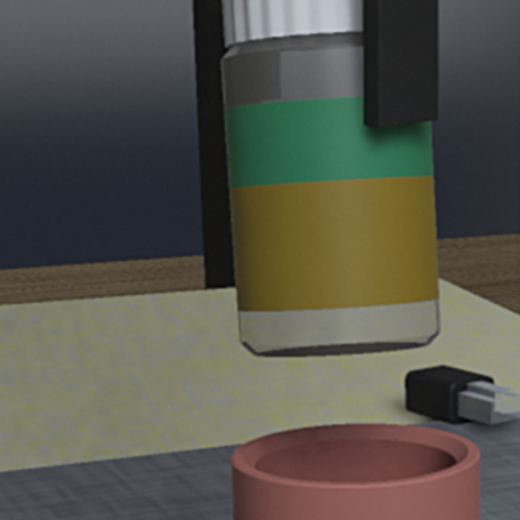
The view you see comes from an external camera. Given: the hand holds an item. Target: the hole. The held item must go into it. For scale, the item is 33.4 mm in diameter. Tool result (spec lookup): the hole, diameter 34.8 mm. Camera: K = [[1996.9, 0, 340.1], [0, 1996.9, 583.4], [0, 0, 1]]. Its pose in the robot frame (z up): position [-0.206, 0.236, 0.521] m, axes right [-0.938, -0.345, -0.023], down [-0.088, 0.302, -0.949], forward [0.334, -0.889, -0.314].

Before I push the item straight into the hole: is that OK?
Not yet. Tilt the item's top 7.9° closer to the camera, pivoting on its bottom. Move the item 2.0 mm right and 4.7 mm farther from the camera. Then push it straight in.
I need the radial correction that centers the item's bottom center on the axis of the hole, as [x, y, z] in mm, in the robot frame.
[-0.3, -5.1, 0.0]
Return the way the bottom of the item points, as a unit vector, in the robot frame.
[-0.08, 0.12, -0.99]
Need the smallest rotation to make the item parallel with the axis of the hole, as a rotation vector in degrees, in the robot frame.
[-7, -5, 0]
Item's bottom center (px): (341, 349)
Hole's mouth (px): (355, 452)
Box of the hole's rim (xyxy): [254, 428, 456, 479]
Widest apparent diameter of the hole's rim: 202 px
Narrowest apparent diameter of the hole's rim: 51 px
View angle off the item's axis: 86.3°
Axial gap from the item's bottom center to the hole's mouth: 18.9 mm
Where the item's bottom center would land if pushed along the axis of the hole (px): (343, 459)
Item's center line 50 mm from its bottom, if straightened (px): (333, 38)
